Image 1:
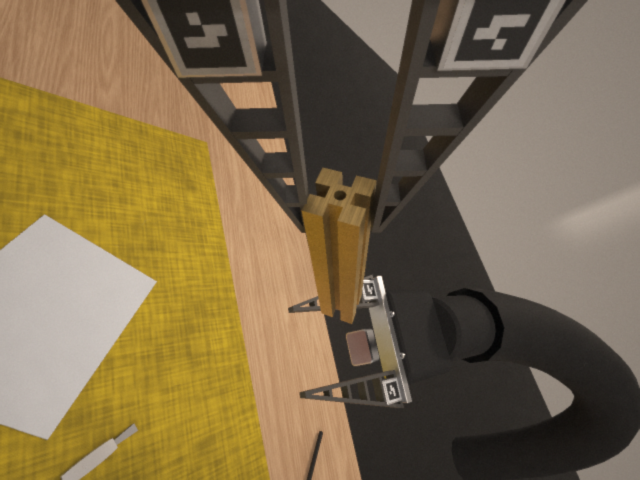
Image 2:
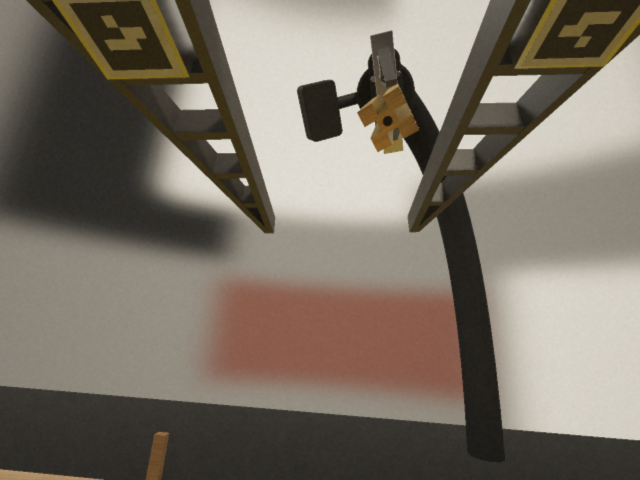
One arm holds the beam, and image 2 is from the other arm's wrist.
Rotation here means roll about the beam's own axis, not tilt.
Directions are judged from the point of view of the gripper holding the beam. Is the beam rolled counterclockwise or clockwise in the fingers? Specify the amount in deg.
clockwise, 20°
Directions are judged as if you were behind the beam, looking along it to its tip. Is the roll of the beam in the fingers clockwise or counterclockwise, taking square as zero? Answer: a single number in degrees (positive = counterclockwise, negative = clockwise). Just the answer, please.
-20
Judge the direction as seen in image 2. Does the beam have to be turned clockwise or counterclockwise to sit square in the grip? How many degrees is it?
clockwise, 20°
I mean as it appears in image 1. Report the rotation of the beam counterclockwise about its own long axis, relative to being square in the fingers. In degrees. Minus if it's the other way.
-20
